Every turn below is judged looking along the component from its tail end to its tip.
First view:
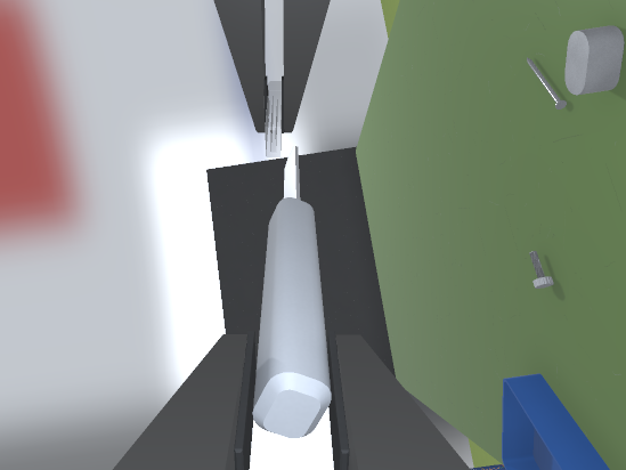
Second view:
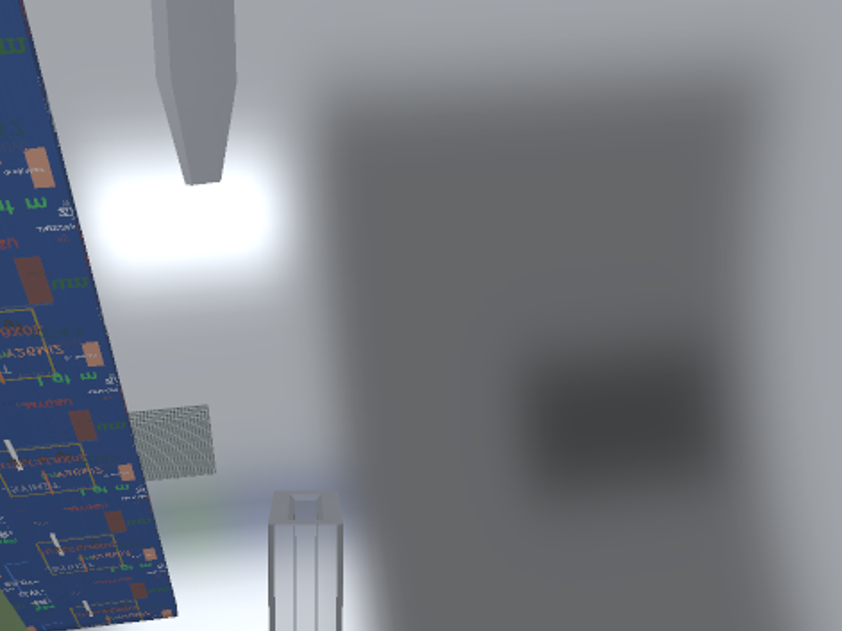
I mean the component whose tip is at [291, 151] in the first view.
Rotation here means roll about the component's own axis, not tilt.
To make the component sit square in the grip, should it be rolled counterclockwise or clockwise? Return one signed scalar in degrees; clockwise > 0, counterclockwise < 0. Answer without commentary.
-24
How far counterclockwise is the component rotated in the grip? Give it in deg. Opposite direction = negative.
-24
